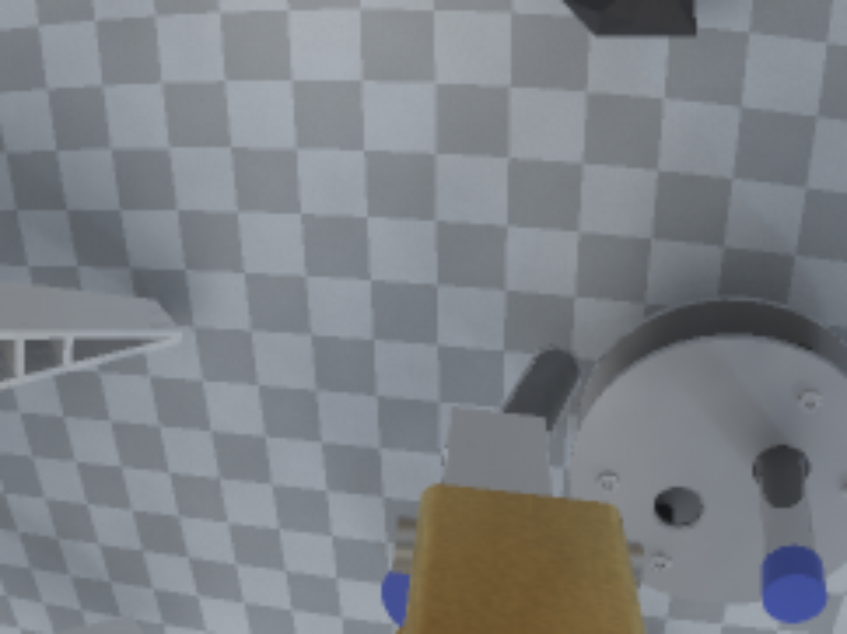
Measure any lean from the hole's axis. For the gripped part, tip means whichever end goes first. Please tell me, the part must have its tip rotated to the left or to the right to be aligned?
To the left.
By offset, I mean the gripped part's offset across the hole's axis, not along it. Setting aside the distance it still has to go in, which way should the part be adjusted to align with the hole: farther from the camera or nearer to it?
Farther
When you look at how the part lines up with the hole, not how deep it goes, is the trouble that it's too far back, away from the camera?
No
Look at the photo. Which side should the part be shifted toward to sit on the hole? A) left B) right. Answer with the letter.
B
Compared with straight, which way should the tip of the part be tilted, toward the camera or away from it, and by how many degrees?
Toward the camera, 5°
